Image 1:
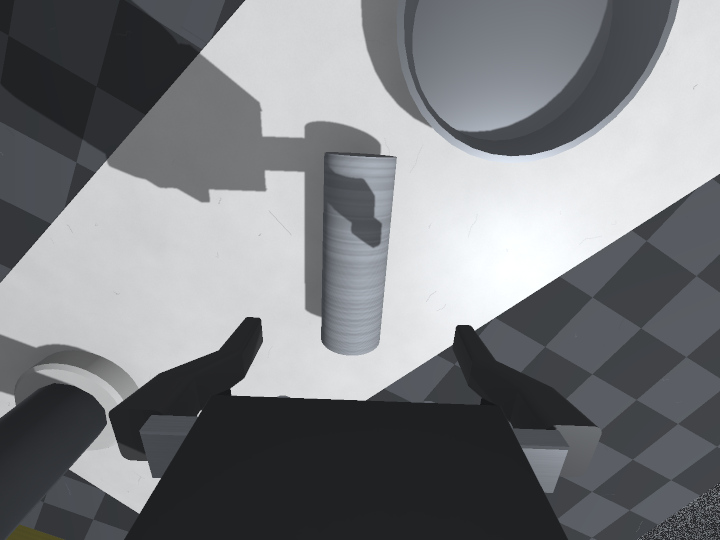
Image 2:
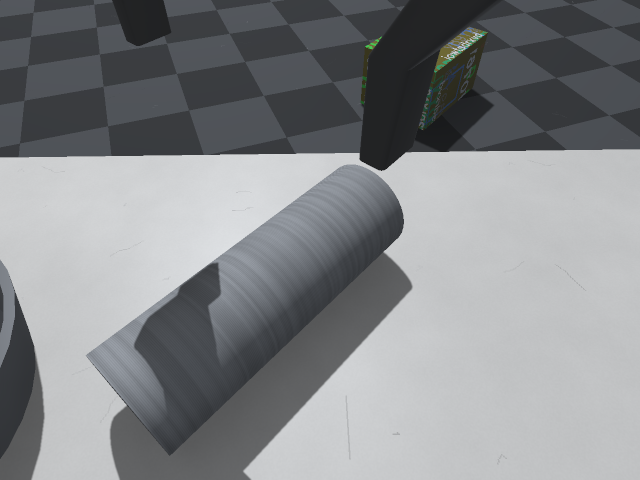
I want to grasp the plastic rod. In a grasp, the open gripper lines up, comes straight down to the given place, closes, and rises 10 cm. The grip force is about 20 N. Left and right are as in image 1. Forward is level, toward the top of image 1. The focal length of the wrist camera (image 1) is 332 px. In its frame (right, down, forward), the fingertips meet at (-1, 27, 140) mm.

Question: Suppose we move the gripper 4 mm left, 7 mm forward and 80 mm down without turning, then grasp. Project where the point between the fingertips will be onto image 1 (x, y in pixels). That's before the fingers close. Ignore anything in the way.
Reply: (354, 256)

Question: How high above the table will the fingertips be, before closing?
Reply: 22 mm

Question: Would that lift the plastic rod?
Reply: Yes.

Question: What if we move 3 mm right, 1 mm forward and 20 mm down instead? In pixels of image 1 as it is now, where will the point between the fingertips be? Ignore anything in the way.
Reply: (365, 309)

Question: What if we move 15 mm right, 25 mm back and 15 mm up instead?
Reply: (395, 407)

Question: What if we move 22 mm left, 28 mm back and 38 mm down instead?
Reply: (321, 339)

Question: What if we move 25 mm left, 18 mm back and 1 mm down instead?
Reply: (302, 366)
